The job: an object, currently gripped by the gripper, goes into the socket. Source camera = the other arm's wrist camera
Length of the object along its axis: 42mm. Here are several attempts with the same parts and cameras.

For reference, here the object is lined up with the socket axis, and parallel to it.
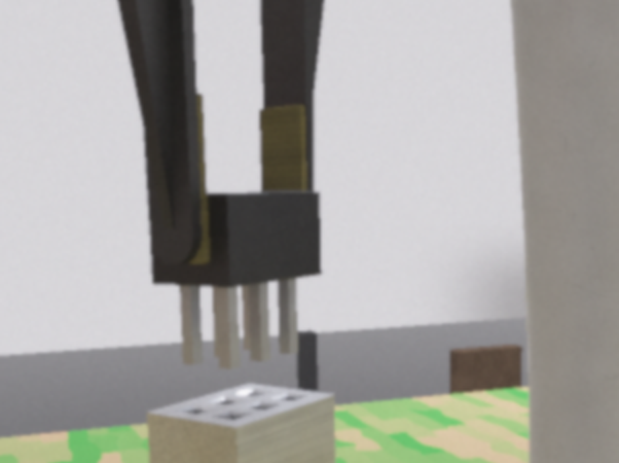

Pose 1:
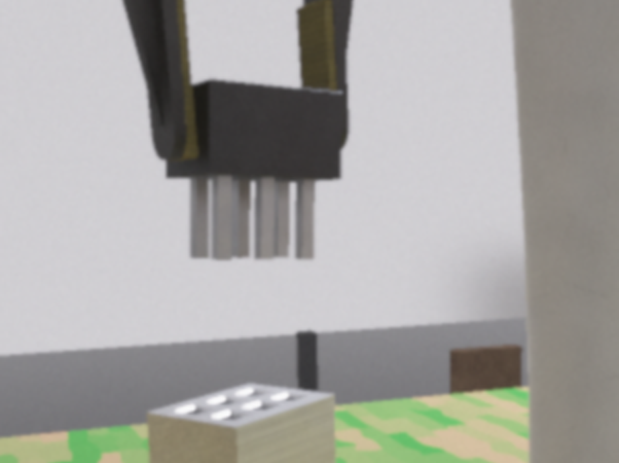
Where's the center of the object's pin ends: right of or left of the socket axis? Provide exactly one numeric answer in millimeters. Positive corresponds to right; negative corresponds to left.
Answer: +3.4

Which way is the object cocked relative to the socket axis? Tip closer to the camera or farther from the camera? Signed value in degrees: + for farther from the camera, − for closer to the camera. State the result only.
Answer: -1

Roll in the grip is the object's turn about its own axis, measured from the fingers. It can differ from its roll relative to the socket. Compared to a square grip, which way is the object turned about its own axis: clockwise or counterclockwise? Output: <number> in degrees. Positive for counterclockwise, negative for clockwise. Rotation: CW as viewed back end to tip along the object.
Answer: 0

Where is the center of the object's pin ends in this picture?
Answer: [252, 258]

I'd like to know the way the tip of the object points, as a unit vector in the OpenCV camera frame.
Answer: [-0.01, 0.99, 0.14]

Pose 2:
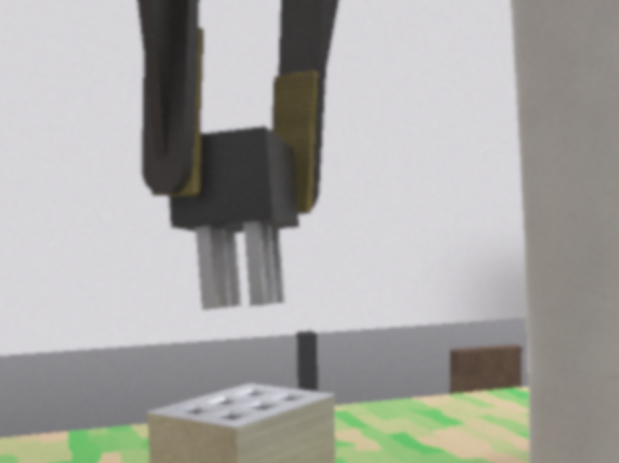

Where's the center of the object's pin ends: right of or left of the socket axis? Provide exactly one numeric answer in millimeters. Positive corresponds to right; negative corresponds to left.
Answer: +1.4

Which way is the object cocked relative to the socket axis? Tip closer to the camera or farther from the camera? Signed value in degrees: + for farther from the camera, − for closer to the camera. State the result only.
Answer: -6

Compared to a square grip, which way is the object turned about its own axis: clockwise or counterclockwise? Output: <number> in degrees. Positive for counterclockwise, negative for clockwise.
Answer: +26

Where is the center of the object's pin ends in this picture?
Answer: [245, 306]

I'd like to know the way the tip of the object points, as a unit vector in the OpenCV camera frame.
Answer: [0.08, 1.00, 0.06]

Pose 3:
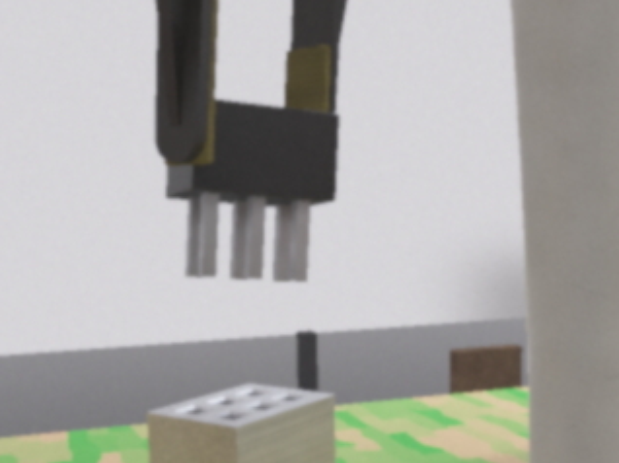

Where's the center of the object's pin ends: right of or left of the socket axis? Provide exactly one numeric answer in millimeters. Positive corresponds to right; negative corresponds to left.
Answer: +1.6

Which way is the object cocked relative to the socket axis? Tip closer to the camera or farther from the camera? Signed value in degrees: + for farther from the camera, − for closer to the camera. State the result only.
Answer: -6

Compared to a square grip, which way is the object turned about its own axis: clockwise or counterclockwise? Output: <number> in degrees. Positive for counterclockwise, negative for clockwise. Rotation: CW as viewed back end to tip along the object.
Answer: -32

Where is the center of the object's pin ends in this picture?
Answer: [245, 279]

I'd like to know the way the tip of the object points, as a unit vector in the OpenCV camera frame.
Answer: [-0.04, 1.00, 0.06]

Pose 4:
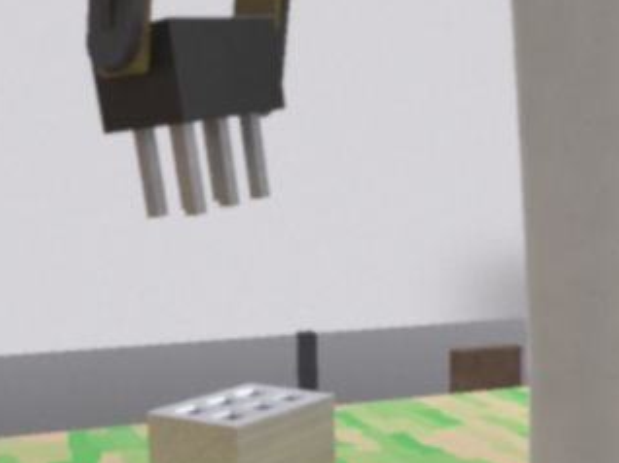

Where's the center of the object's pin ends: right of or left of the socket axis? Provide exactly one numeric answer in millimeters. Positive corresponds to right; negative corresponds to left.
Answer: -6.4

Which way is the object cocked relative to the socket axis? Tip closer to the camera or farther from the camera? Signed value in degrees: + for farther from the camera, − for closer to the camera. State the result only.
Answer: +5

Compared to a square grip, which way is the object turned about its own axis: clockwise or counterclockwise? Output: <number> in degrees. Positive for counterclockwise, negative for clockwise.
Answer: 0

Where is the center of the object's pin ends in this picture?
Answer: [210, 207]

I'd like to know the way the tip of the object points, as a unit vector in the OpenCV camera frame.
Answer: [0.13, 0.96, 0.26]

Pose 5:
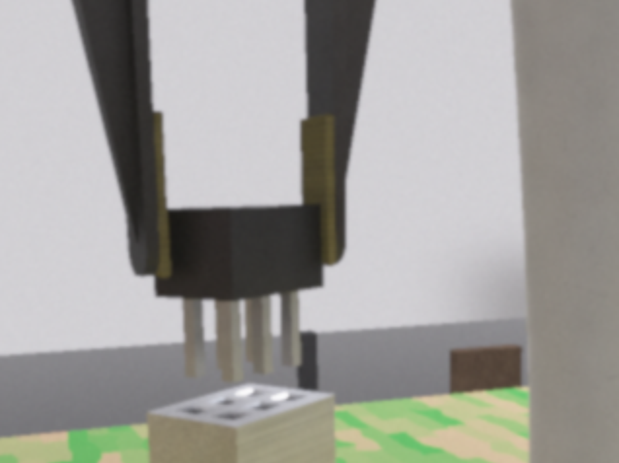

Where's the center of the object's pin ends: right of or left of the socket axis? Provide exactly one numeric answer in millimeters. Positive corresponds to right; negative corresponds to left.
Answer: +0.6

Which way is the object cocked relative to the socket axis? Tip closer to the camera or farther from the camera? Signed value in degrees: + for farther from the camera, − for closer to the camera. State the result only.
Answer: 0

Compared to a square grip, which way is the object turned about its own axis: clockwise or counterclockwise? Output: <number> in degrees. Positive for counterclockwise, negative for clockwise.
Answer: +25

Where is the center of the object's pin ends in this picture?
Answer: [244, 370]

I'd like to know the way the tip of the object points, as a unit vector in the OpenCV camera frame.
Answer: [0.03, 0.99, 0.16]
